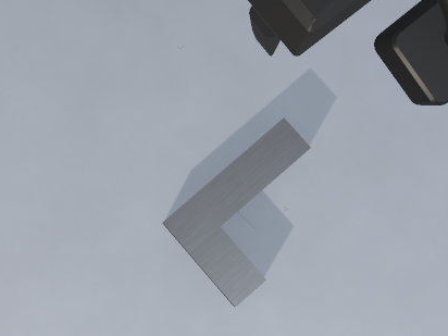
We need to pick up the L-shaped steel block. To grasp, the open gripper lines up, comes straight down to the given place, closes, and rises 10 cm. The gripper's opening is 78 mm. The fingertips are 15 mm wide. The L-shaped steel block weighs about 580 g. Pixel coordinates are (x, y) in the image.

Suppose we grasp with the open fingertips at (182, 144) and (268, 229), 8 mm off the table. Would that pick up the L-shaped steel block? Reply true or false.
true
